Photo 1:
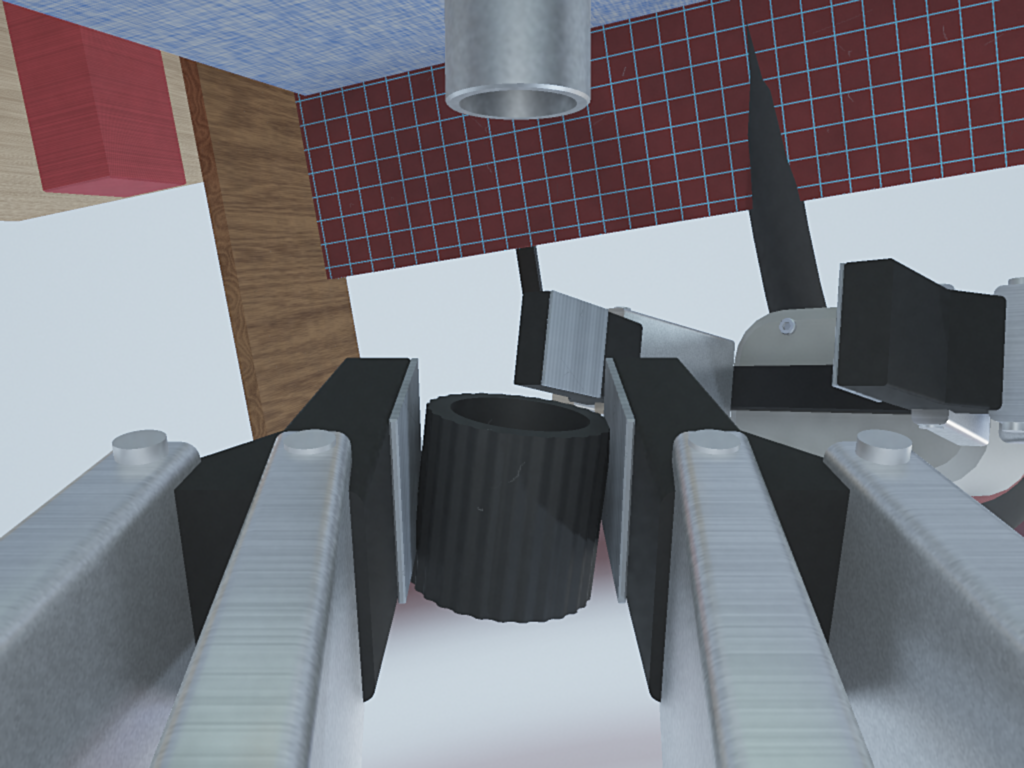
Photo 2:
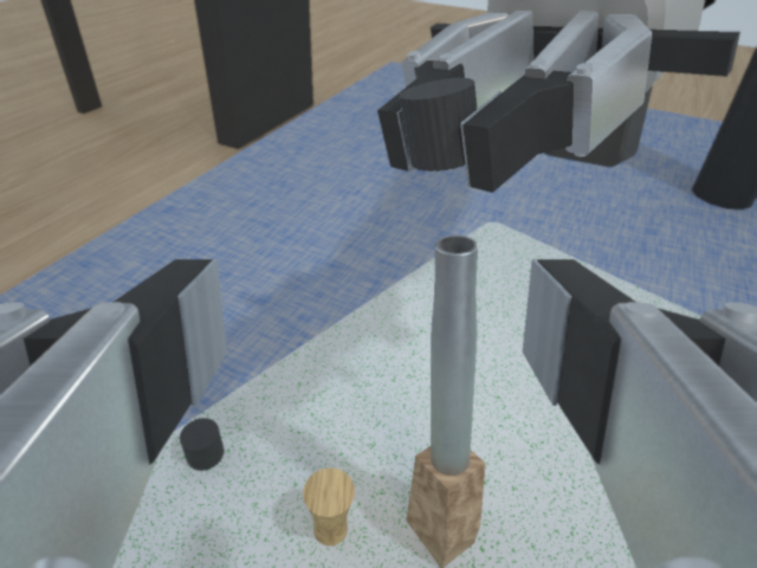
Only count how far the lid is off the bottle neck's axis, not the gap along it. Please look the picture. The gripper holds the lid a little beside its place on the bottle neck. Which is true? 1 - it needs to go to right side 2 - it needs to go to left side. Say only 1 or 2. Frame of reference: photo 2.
1

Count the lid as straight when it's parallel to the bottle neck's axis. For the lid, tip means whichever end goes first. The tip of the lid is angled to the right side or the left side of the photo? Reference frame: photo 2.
It is angled to the right side.

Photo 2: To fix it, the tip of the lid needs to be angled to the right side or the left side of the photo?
It needs to be angled to the left side.

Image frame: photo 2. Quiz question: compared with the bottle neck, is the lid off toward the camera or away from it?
Toward it

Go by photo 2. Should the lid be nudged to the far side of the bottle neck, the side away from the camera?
Yes

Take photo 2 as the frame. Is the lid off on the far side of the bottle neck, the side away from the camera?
No
